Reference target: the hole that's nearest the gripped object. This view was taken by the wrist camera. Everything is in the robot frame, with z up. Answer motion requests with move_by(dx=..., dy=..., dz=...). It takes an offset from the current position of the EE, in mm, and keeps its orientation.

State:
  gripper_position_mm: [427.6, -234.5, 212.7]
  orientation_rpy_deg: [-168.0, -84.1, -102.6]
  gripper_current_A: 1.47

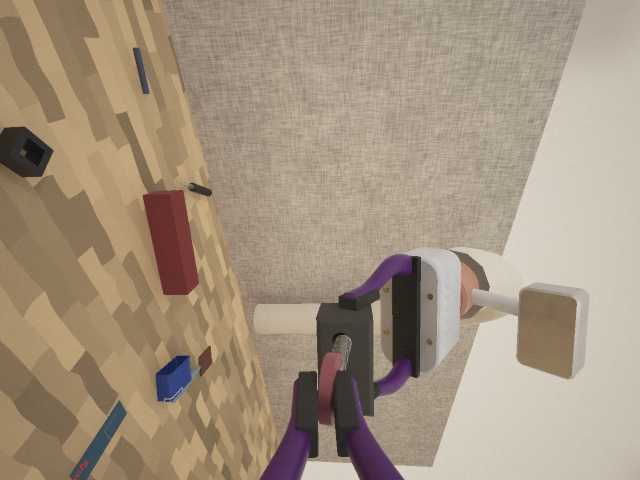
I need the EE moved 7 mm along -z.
move_by(dx=0.0, dy=0.0, dz=-7.0)
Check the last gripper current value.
1.47 A
